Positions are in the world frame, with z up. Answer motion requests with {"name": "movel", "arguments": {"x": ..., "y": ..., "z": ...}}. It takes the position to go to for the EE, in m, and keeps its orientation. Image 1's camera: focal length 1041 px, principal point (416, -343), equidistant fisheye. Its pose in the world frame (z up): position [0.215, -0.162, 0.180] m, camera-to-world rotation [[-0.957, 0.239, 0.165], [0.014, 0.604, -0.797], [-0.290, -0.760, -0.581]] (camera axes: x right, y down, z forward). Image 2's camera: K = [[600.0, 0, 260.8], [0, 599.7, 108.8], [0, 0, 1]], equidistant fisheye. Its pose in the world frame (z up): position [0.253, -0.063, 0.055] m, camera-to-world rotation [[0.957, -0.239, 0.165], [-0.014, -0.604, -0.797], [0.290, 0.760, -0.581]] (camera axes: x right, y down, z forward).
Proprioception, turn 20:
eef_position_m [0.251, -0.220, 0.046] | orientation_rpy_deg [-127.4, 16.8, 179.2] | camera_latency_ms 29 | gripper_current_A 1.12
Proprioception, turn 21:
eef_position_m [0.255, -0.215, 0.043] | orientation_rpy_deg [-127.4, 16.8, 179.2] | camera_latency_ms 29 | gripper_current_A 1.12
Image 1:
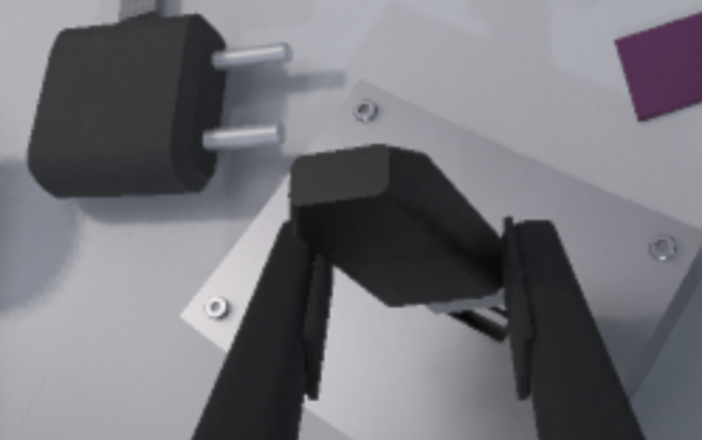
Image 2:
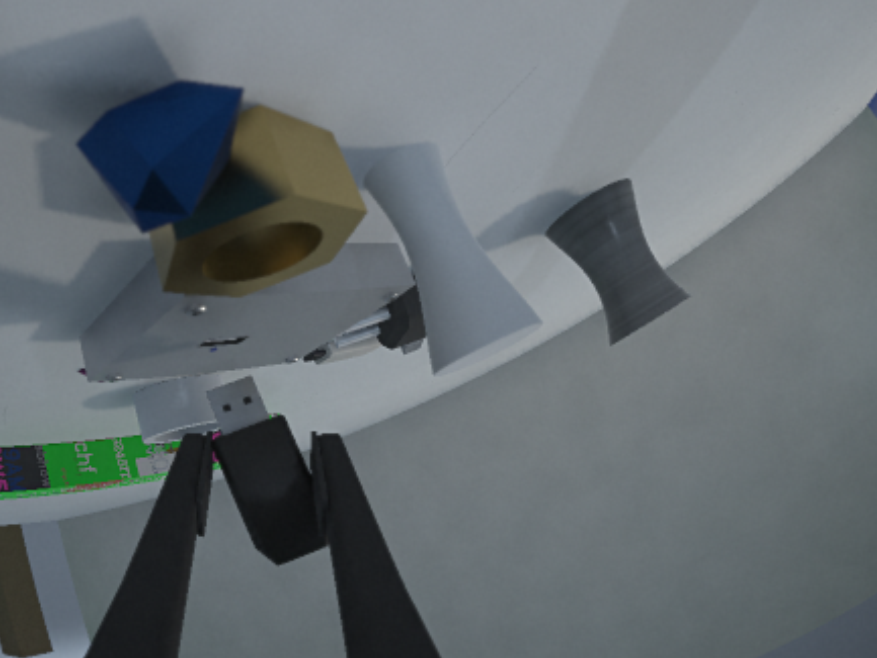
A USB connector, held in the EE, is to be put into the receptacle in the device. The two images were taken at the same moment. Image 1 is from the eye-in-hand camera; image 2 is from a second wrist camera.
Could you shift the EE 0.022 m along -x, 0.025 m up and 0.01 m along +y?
{"name": "movel", "arguments": {"x": 0.233, "y": -0.205, "z": 0.068}}

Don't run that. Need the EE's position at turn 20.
[0.251, -0.220, 0.046]
